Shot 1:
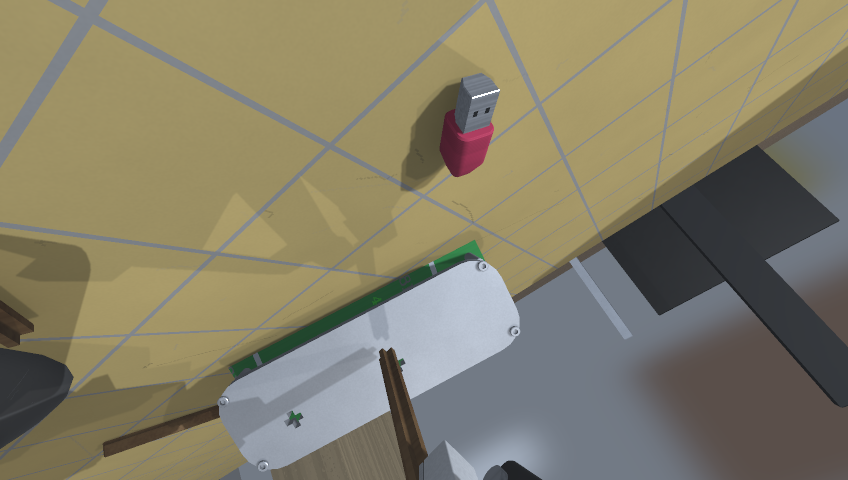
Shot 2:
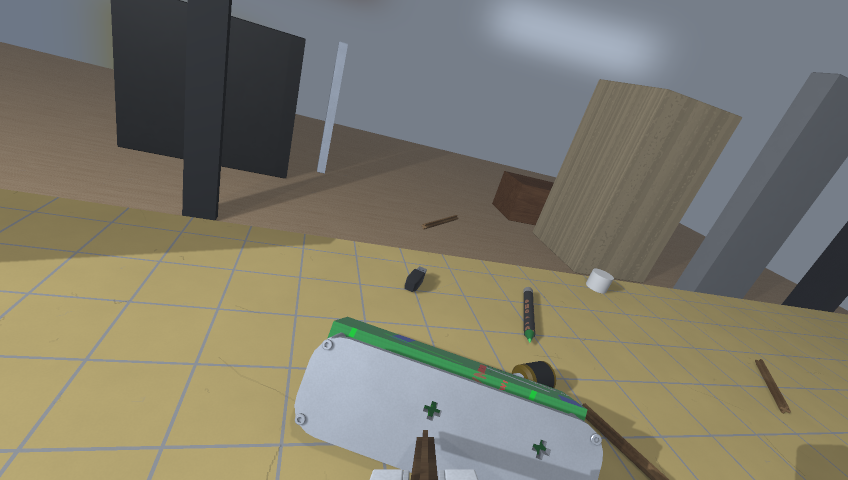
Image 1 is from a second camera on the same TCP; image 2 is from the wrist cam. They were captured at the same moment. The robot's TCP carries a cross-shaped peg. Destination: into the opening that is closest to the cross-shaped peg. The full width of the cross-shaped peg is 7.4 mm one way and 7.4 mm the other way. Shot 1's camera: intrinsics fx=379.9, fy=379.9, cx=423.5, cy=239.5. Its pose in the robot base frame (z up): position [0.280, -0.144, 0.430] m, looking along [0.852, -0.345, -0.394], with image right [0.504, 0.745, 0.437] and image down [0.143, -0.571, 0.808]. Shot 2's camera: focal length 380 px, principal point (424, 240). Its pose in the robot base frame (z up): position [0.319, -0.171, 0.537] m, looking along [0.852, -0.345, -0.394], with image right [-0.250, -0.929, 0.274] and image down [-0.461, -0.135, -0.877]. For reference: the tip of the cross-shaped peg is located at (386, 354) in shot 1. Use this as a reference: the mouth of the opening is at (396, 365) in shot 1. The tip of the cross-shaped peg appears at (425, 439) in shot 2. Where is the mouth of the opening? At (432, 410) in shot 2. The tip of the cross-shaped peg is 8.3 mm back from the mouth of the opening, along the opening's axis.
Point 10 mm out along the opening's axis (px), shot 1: (396, 374)
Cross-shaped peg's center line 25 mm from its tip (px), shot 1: (395, 388)
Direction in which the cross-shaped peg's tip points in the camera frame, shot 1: [-0.23, -0.21, 0.95]
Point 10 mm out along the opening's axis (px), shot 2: (432, 418)
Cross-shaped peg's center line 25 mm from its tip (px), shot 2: (425, 452)
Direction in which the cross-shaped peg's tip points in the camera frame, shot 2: [0.01, 0.31, 0.95]
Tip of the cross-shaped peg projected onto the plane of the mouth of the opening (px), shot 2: (425, 432)
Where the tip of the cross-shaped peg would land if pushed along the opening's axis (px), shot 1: (386, 346)
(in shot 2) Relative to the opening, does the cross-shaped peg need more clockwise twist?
Yes.
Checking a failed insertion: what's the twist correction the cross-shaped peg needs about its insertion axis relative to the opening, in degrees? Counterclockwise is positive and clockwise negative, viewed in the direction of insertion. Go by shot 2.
-19°
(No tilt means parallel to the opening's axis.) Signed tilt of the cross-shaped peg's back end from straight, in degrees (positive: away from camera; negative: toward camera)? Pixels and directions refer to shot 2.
-10°
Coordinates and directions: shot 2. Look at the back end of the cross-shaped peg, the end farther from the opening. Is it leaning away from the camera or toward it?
Toward it
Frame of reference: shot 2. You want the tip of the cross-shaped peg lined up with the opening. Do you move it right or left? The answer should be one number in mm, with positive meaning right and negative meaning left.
3.4
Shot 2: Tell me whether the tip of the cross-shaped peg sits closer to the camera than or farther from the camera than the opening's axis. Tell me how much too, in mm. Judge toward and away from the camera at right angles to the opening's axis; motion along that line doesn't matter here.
9.0 mm farther
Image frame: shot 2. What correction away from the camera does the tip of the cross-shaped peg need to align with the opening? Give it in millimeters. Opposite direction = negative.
-9.0
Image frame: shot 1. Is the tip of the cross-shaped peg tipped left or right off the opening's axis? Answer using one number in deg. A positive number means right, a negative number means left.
-7
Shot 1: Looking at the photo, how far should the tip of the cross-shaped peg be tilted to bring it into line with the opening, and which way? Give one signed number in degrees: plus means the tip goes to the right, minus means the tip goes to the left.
7°
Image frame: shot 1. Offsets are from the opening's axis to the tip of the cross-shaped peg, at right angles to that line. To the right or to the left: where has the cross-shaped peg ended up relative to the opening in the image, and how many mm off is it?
To the left, 4.0 mm
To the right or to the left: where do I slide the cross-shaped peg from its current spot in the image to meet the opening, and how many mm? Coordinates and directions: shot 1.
To the right, 4.0 mm
